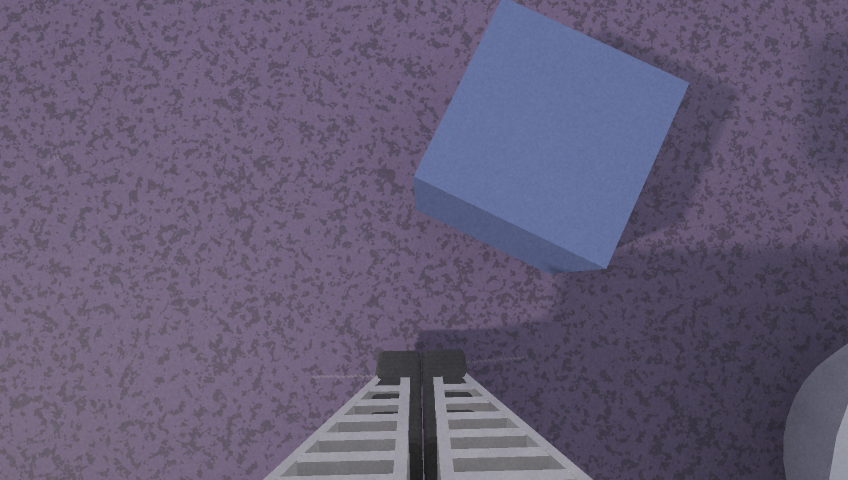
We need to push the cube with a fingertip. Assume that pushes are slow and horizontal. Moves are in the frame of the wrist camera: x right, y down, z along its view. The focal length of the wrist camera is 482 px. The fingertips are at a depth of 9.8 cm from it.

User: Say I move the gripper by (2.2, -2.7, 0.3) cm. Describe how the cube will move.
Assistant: It slides, and turns counterclockwise by about 20° (seen from above).
